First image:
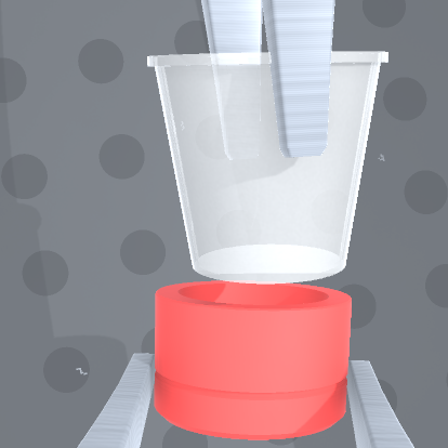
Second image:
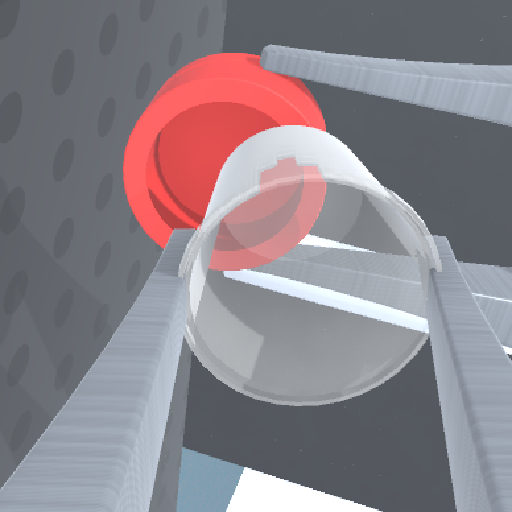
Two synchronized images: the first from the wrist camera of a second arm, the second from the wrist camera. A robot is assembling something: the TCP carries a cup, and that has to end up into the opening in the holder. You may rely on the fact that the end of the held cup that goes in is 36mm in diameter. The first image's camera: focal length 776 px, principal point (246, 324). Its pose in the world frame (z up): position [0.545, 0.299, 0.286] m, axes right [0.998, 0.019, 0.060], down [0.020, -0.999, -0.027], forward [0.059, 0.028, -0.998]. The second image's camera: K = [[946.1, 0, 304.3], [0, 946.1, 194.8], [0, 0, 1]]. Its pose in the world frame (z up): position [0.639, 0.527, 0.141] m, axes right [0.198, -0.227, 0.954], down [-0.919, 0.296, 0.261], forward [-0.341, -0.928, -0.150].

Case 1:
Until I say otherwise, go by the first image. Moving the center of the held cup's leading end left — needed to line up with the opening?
yes

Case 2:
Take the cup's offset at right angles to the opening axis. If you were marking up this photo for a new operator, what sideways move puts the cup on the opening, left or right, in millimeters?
Left, 3.5 mm

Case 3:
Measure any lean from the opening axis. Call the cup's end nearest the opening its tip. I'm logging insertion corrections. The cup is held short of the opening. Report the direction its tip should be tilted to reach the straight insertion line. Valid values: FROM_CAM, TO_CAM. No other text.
TO_CAM

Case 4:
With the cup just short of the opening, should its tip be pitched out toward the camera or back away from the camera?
Out toward the camera

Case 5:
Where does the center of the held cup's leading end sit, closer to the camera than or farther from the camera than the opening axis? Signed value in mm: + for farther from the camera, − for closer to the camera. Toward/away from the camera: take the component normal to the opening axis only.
-16.5

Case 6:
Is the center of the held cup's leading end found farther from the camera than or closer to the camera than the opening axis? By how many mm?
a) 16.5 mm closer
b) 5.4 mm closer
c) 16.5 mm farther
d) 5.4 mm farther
a

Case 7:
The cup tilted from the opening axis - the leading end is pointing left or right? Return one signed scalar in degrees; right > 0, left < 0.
3

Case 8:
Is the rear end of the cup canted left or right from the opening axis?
left

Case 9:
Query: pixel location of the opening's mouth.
(253, 293)

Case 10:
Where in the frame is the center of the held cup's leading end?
(268, 263)

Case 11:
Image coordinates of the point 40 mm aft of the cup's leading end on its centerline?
(267, 86)

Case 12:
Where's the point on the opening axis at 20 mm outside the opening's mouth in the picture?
(256, 215)

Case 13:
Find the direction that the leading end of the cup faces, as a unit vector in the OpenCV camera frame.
[0.02, 0.95, 0.31]

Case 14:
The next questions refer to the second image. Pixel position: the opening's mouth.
(224, 178)

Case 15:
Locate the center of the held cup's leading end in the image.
(291, 196)

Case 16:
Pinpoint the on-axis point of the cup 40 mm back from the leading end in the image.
(307, 279)

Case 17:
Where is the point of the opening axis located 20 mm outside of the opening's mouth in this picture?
(215, 206)

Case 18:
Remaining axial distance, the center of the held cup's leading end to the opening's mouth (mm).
9.4 mm

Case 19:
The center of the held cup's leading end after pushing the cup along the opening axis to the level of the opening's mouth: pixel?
(292, 182)

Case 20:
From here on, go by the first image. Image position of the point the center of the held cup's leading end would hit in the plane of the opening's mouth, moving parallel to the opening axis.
(267, 303)
